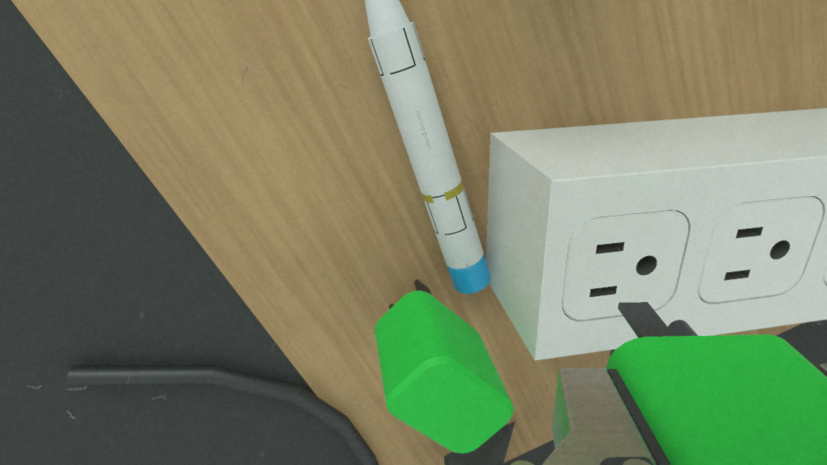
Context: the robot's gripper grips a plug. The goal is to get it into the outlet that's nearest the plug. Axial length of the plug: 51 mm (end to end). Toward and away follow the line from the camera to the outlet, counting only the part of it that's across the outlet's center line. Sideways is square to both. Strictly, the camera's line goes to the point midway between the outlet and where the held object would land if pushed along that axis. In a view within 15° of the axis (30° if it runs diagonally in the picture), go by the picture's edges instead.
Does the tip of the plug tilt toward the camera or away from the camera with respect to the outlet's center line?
away
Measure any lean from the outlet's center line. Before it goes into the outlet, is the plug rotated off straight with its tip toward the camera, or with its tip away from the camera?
It's rotated with its tip away from the camera.
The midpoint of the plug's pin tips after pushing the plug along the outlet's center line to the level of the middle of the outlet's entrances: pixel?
(608, 286)
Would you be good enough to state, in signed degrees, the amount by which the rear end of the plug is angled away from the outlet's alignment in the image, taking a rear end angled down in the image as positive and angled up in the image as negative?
+6°
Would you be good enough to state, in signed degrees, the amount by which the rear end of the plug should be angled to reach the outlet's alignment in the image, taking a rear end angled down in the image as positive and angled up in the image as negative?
-6°
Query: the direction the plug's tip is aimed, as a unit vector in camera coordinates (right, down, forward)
[0.00, -0.41, 0.91]
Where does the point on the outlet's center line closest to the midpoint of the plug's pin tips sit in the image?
(670, 307)
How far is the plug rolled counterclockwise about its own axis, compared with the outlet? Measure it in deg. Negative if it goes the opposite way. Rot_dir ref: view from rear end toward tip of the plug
-1
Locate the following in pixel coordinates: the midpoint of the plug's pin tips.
(650, 327)
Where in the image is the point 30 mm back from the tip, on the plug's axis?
(728, 431)
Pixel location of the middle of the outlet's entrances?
(625, 268)
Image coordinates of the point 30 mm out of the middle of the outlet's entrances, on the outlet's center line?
(707, 339)
